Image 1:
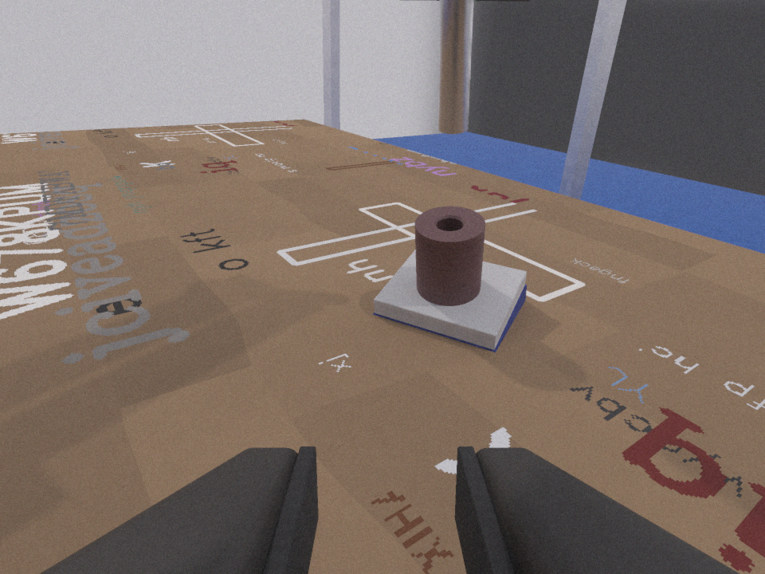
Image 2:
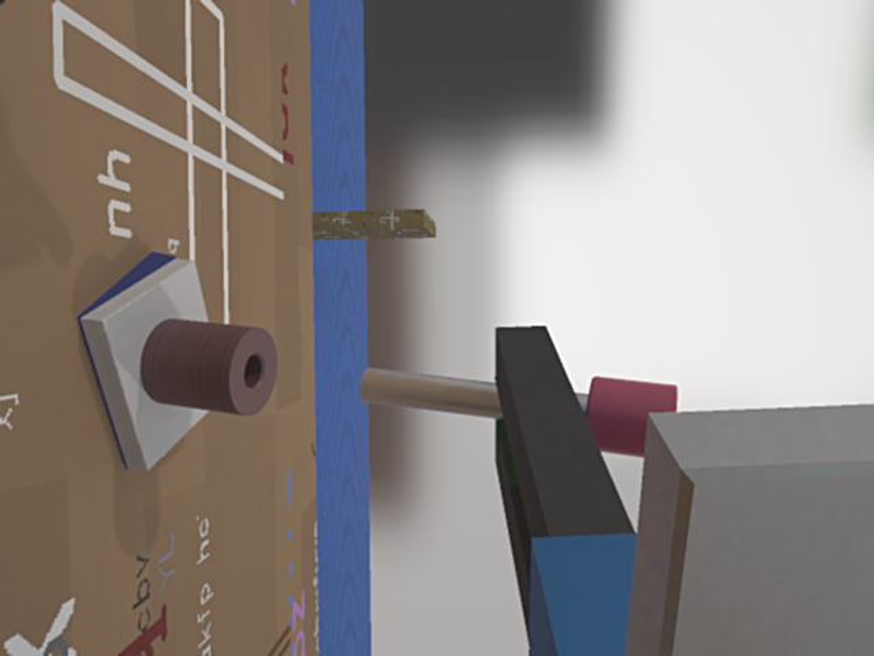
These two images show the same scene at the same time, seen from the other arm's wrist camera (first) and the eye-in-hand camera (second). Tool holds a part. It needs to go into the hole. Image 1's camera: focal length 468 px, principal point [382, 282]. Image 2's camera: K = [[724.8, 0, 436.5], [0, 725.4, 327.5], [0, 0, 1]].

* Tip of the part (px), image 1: [453, 128]
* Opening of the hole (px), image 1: [449, 223]
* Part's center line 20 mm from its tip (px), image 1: [455, 55]
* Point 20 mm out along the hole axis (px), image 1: [451, 167]
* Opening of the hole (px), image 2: [254, 371]
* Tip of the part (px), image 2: [366, 384]
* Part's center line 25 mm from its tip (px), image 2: [462, 396]
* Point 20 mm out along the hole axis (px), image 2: [323, 380]
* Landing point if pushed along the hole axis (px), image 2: [256, 370]
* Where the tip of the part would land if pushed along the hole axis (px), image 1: [450, 222]
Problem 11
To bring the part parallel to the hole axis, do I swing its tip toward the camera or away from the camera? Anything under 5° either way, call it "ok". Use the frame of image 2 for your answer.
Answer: ok
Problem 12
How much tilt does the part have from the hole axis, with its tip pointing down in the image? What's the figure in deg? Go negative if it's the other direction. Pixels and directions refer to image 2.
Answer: 0
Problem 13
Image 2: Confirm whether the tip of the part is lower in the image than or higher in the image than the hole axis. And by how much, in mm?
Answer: 0.3 mm higher
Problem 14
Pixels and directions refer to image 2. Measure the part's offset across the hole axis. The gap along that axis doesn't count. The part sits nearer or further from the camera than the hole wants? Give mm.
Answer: Further, 0.6 mm.
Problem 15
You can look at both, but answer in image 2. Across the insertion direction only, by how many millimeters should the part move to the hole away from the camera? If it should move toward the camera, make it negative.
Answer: -0.6 mm
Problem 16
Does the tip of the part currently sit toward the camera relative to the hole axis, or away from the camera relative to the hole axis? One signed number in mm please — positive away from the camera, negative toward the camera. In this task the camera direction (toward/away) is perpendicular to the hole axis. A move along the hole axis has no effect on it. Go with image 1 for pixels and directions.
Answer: 0.6
